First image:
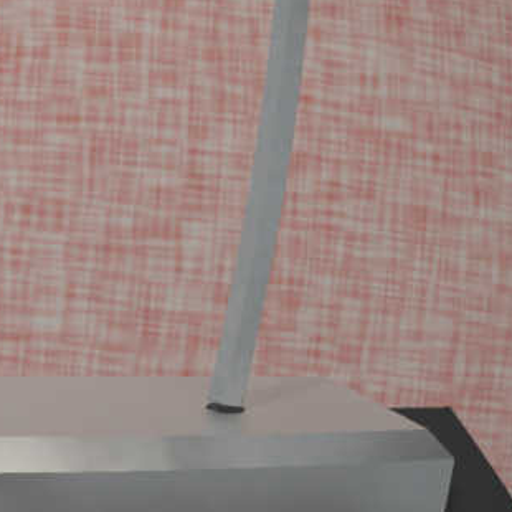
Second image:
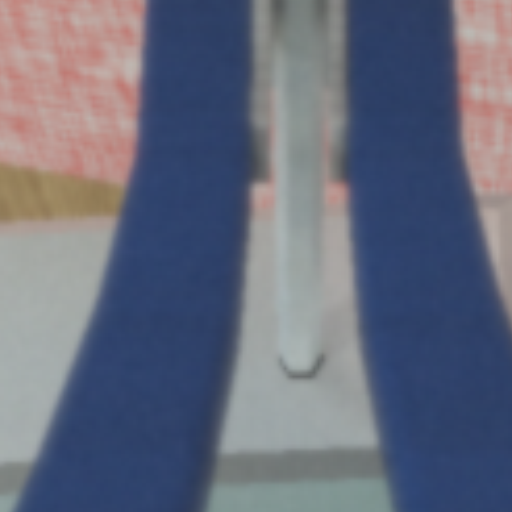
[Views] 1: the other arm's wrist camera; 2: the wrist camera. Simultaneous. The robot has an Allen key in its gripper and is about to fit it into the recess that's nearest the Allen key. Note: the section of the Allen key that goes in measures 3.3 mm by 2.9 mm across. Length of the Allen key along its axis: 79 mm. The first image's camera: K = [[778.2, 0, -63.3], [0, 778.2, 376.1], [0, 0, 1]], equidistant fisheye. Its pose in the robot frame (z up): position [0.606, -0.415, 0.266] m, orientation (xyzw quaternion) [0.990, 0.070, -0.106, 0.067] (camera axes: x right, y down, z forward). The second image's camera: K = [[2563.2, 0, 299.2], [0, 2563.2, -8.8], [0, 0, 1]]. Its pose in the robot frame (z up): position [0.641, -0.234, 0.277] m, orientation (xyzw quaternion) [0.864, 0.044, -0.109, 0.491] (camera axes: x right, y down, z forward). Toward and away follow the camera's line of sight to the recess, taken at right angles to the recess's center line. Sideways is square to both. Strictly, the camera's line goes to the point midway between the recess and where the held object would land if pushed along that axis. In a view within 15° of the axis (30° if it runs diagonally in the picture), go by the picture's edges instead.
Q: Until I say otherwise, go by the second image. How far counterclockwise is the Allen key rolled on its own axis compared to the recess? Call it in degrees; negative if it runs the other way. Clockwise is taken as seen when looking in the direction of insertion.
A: 0

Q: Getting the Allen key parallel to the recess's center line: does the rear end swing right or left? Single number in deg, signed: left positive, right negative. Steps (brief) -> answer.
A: Tip at [299, 355]
50 mm back along its center line: [299, 92]
If it were straight, that would be at [174, 100]
The difference has a component of 115.6 px right
At about 16.17 px/mm, that's 115.6 / 16.17 = 7.1 mm
Its rear end leans asin(7.1 / 50) = 8° that way, so its tip points left
=> +8
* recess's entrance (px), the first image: [225, 408]
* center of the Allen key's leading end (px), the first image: [224, 403]
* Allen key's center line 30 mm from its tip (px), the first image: [286, 53]
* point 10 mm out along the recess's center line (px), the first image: [234, 289]
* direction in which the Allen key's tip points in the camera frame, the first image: [-0.15, 0.96, 0.22]
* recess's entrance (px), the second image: [301, 358]
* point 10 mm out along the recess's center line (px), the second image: [281, 317]
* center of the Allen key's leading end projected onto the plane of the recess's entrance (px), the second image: [300, 357]
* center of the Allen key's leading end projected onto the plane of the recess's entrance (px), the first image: [224, 407]
